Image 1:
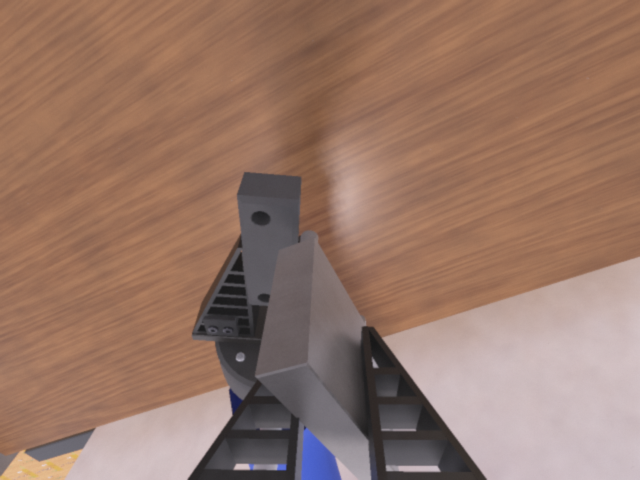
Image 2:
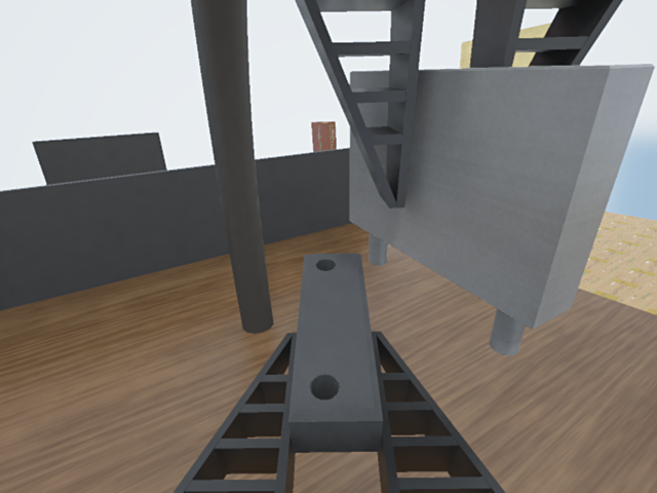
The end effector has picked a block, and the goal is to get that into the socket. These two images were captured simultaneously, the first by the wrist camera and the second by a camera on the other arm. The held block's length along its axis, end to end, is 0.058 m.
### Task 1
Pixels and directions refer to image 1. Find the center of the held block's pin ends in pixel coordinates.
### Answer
[336, 281]

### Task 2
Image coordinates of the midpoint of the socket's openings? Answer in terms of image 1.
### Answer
[263, 263]

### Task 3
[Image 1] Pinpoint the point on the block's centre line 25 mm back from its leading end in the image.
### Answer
[337, 332]

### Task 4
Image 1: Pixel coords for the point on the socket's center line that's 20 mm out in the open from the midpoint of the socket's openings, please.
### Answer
[255, 304]

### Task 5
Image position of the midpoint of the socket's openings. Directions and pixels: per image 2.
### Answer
[325, 313]

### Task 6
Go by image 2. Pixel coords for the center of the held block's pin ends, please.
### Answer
[428, 296]

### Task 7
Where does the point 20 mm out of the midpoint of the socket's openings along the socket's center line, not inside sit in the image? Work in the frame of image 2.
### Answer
[323, 259]

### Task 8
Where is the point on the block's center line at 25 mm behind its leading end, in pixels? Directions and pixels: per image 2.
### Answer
[438, 214]

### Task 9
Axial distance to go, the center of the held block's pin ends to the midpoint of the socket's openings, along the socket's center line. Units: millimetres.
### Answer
6.3 mm

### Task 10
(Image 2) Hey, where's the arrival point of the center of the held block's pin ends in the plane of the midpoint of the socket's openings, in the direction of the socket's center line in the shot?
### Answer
[425, 312]

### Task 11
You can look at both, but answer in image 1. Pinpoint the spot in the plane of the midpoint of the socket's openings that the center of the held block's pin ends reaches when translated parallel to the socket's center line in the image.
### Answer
[336, 269]

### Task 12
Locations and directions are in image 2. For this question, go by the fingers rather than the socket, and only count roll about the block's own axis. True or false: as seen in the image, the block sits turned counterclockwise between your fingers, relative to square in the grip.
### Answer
True

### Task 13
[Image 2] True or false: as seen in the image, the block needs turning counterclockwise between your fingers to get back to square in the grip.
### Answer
False

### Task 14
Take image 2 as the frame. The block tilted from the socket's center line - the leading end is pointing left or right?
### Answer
Right

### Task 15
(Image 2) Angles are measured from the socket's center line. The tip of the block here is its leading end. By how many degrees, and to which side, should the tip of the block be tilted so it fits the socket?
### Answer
2° to the left

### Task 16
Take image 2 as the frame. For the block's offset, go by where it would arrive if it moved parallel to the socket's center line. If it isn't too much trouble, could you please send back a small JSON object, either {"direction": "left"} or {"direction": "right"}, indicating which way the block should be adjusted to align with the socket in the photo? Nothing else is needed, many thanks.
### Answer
{"direction": "left"}

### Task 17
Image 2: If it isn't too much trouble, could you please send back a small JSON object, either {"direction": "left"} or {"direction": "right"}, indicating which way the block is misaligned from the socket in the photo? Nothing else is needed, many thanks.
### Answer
{"direction": "right"}

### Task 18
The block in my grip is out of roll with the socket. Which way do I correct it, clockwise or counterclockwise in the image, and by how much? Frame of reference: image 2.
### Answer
Clockwise, by 30°.

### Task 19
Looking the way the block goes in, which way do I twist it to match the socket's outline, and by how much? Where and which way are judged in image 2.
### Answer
Clockwise, 30°

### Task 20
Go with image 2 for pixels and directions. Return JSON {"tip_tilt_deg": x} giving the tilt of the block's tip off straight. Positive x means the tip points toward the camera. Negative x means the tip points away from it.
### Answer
{"tip_tilt_deg": 8}

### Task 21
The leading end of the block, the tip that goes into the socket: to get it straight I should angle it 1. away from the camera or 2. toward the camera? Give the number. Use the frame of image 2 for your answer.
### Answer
1
